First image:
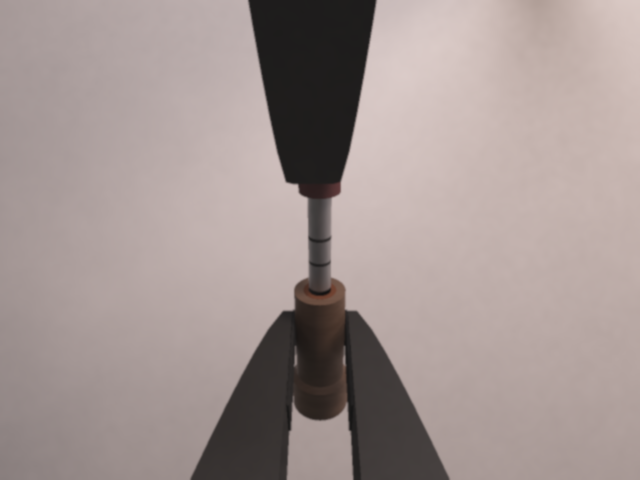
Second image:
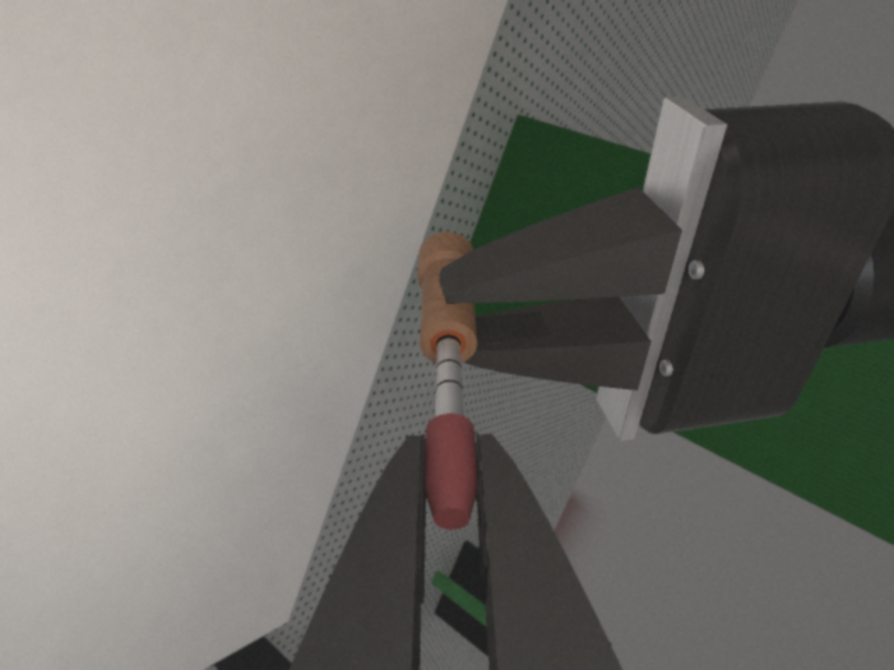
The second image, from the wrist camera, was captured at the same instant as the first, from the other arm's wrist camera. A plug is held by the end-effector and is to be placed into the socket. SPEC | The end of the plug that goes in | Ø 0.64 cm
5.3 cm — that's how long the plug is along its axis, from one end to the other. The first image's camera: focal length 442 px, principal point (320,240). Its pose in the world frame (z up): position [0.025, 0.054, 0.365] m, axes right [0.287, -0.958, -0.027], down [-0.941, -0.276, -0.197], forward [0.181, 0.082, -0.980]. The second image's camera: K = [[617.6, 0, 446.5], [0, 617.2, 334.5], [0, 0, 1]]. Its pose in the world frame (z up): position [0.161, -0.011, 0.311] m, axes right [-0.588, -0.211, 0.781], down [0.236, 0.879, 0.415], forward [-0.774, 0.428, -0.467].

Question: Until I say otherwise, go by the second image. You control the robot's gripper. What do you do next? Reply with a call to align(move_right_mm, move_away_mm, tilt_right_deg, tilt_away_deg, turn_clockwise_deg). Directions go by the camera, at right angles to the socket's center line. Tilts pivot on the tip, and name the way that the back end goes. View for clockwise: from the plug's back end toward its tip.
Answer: align(0.0, 0.0, 0, 0, 0)
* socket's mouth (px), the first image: (319,289)
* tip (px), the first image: (319,288)
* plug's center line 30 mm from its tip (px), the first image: (319,191)
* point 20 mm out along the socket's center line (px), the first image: (319,227)
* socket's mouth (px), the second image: (448,344)
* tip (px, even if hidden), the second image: (448,345)
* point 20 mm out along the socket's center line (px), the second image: (449,397)
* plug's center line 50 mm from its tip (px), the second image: (451,505)
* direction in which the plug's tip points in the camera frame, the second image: [-0.01, -0.62, 0.78]
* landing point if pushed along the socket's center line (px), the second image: (448,344)
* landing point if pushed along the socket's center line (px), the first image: (319,289)
